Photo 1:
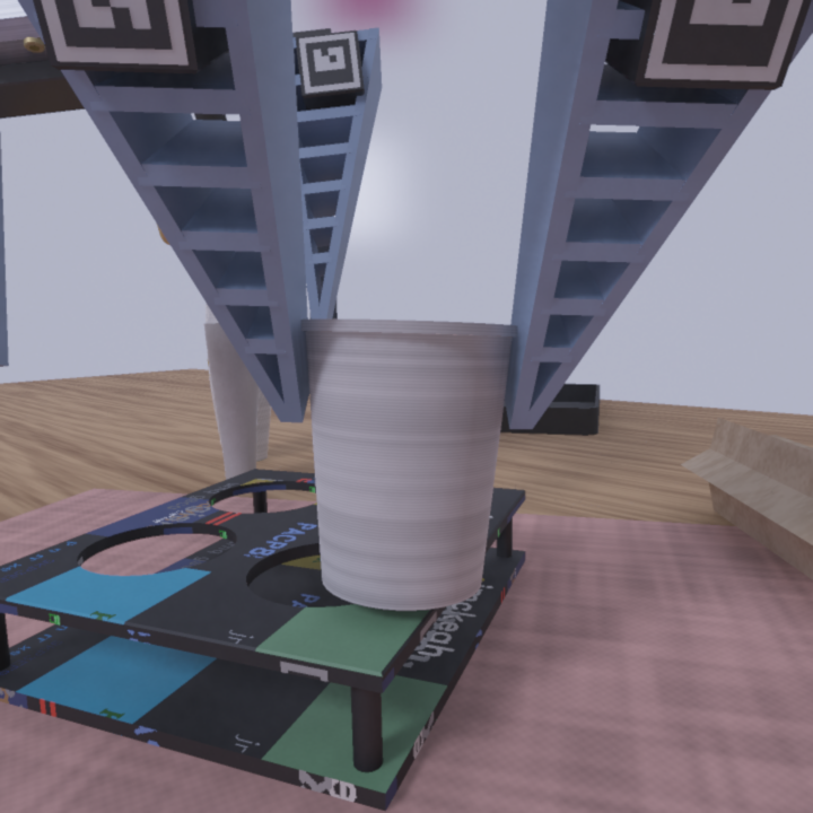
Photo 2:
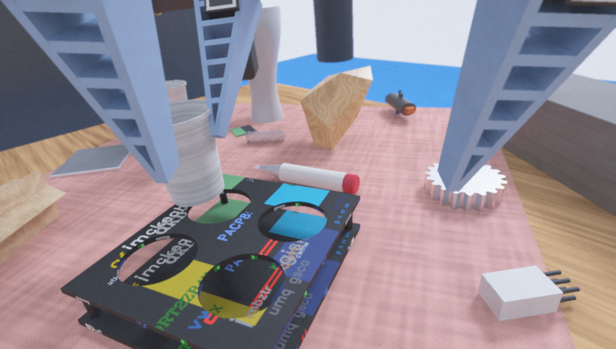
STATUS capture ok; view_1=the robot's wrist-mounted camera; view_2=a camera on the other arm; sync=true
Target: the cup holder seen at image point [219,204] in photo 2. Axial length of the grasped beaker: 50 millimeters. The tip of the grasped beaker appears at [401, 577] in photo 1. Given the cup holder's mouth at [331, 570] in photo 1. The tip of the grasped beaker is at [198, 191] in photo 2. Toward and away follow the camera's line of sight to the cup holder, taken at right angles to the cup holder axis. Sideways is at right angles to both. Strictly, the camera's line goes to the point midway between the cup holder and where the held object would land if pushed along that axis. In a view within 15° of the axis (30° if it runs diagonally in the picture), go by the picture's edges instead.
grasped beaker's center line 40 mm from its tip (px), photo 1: [407, 374]
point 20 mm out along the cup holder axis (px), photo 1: [328, 479]
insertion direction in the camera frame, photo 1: [0.02, 0.99, 0.14]
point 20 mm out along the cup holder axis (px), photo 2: [212, 174]
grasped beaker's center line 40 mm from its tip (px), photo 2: [178, 129]
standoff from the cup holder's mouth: 3 mm
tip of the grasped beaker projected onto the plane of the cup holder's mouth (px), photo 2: [199, 195]
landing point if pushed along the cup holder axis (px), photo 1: [402, 591]

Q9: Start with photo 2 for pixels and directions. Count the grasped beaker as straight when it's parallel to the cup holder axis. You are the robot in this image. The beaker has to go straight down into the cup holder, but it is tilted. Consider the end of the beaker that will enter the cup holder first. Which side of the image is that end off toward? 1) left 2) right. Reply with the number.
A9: 2

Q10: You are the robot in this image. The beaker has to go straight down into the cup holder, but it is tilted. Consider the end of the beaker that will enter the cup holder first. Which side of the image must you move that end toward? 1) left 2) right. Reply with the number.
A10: 1

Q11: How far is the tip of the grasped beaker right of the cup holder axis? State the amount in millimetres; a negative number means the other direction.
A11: -10

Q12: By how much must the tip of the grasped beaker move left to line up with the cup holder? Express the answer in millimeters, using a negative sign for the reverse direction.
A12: -10

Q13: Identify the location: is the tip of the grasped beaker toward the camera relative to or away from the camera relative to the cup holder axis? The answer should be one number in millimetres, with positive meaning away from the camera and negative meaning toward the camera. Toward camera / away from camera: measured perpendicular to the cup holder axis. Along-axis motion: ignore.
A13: 16

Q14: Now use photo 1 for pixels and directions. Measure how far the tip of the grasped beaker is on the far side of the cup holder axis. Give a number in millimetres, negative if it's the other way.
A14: -12

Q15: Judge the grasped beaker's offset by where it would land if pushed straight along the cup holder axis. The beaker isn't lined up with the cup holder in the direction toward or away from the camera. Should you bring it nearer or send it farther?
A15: Farther

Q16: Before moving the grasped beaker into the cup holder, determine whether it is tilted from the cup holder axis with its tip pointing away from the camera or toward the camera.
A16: toward

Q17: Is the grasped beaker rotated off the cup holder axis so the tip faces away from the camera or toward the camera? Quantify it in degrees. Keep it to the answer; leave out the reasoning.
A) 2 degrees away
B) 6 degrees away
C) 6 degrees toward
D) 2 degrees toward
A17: D

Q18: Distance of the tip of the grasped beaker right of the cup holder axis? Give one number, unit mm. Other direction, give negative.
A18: 14

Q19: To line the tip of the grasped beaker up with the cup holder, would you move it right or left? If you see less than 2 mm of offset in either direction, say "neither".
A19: left
